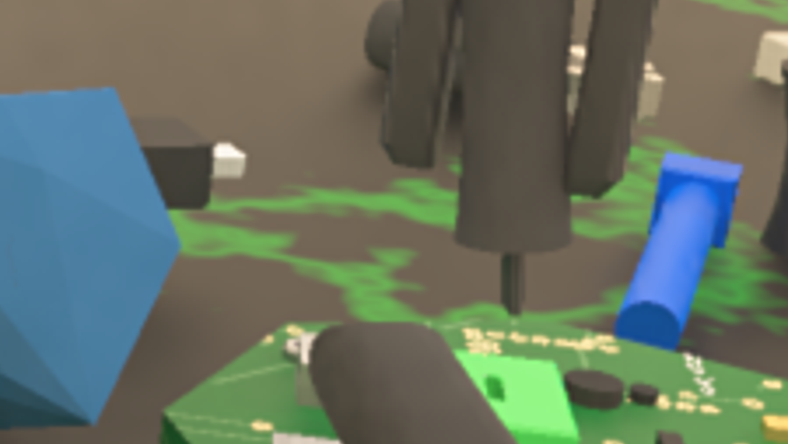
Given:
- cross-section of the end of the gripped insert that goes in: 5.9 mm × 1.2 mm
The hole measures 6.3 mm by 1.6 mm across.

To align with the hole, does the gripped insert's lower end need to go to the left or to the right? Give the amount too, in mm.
0.2 mm left

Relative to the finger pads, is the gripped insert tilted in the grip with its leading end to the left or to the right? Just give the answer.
right

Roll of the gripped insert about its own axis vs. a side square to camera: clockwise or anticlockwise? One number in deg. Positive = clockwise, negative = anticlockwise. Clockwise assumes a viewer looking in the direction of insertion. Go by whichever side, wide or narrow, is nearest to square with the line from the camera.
-9

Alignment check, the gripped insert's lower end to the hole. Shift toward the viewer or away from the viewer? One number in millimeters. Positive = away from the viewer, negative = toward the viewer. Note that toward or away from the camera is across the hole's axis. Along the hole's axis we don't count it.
-0.1

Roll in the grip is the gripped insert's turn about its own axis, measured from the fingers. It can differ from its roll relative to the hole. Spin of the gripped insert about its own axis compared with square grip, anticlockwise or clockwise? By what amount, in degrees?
17 degrees anticlockwise
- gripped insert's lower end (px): (511, 309)
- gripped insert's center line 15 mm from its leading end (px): (514, 150)
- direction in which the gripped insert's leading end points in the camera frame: [0.05, 0.97, 0.24]
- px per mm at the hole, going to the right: 11.0
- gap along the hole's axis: 7.9 mm
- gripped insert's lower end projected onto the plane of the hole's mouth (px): (497, 387)
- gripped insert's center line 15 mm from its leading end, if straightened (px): (539, 154)
